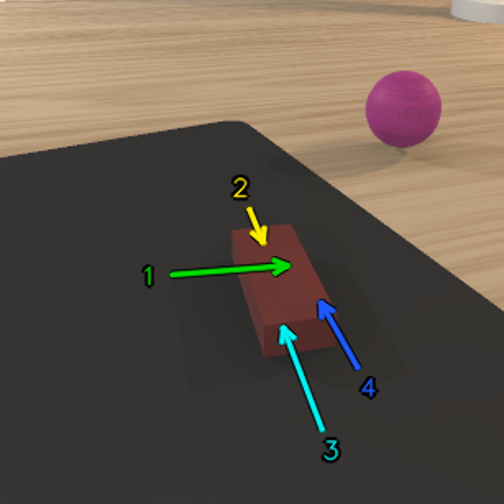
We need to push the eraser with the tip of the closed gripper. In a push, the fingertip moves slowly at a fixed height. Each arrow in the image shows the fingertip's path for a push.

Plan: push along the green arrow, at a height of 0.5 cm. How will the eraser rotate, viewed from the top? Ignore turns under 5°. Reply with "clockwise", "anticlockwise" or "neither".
clockwise
